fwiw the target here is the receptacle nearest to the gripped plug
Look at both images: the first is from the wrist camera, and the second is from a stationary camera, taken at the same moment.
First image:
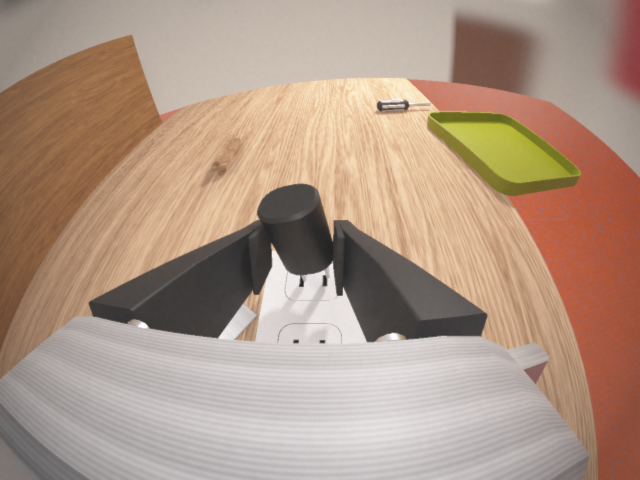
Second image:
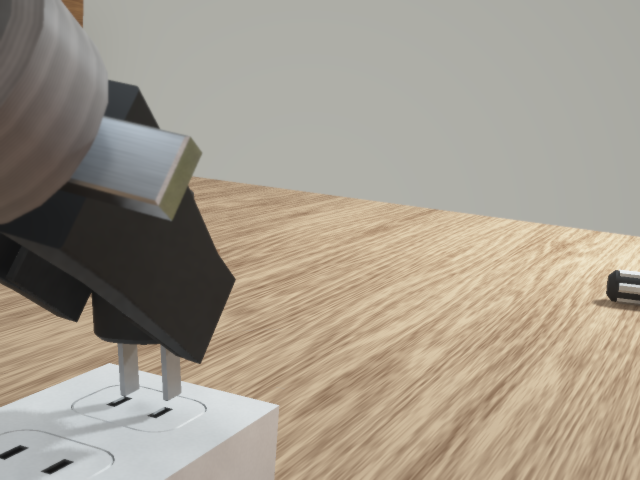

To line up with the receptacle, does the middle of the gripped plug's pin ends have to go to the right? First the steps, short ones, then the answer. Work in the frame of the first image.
Leading end at [316, 275], receptacle at [313, 281]
Gap along the axis ≈ 3.1 mm
Pushed straight in, it lands at [317, 278]
Its miss has a component of 4.6 px to the right
Scale that way ≈ 1.83 px/mm
Offset = 4.6 / 1.83 = 2.5 mm
Answer: no
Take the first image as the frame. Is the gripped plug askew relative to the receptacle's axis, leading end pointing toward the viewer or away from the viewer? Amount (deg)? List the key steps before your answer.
If it were straight, the gripped plug would be seen about 35° from end-on
It's seen about 37° from end-on
Its upper end leans 37 - 35 = 2° away from the viewer, so its leading end points toward the viewer
Answer: 2 degrees toward
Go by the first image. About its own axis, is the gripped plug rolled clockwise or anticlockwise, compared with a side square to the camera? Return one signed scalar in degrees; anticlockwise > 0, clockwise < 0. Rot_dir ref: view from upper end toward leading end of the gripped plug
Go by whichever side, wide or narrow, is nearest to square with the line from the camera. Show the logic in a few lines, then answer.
Across its leading end, its midline runs from [304, 276] to [329, 273]
Square to the camera, that would run from [304, 280] to [329, 270]
So it's rolled about 19° clockwise
Answer: -19
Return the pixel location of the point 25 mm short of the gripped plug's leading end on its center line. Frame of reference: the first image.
[304, 245]
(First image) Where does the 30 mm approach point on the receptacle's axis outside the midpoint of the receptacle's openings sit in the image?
[305, 245]
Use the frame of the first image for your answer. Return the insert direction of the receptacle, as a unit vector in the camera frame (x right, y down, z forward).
[0.11, 0.67, 0.73]
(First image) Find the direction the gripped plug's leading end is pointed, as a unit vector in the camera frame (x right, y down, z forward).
[0.22, 0.67, 0.71]
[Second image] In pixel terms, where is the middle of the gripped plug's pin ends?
[151, 395]
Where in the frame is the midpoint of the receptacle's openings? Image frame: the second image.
[139, 406]
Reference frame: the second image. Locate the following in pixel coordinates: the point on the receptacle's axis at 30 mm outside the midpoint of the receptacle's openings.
[144, 292]
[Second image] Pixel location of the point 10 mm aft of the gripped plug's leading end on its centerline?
[149, 357]
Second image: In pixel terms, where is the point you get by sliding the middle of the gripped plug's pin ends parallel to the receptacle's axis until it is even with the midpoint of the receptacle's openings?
[150, 406]
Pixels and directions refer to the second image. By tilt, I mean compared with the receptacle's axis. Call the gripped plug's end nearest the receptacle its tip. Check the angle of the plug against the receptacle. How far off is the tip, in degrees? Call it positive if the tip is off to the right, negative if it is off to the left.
+5°
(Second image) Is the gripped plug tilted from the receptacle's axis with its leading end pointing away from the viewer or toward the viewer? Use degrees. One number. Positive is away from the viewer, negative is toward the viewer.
-4
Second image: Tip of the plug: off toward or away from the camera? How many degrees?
Toward, 4°
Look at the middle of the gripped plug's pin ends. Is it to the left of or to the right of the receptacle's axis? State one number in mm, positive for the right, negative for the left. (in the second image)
2.8
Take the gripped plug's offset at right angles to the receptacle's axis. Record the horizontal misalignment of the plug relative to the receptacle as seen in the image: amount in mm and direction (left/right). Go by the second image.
2.8 mm right
